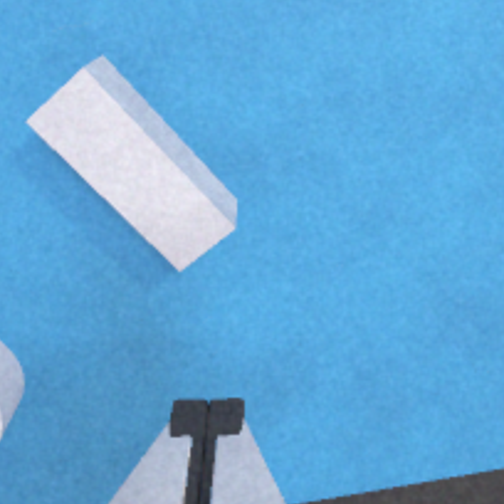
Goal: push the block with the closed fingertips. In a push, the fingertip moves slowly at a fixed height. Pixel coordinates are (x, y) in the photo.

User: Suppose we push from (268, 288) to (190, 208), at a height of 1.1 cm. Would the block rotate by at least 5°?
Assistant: No
